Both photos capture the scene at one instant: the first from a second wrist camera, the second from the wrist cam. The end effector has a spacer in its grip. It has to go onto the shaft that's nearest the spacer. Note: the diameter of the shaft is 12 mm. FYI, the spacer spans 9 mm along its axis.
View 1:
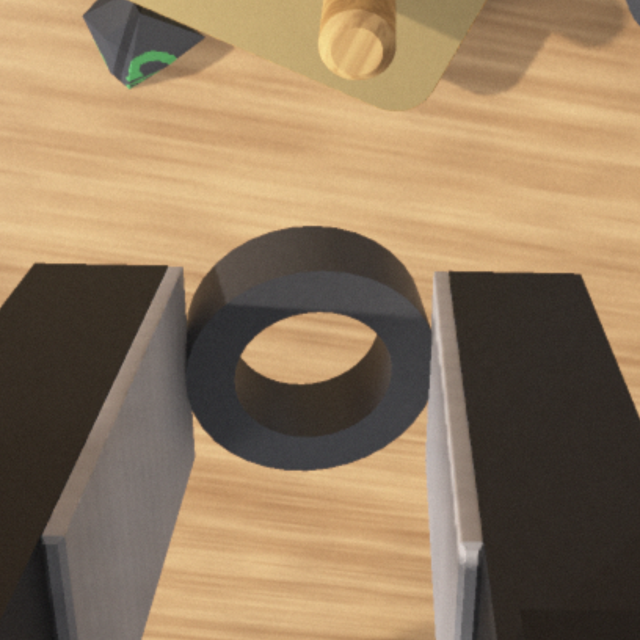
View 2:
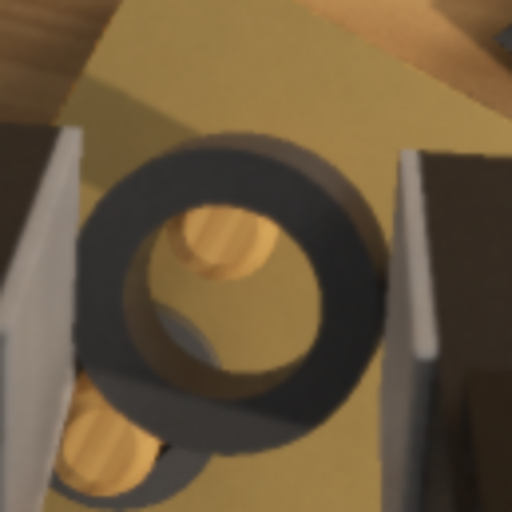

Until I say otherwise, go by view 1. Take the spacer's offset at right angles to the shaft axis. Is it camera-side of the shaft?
No.
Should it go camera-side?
Yes.
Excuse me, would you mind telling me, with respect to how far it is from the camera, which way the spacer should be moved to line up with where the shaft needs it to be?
Nearer the camera
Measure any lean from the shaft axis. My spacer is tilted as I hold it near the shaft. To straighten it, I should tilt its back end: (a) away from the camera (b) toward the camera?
a
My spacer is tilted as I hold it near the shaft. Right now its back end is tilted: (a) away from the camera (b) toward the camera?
b
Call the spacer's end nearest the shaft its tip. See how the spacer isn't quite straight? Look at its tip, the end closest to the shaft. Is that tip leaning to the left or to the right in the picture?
Left
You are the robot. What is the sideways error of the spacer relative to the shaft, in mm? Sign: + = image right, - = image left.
-4 mm
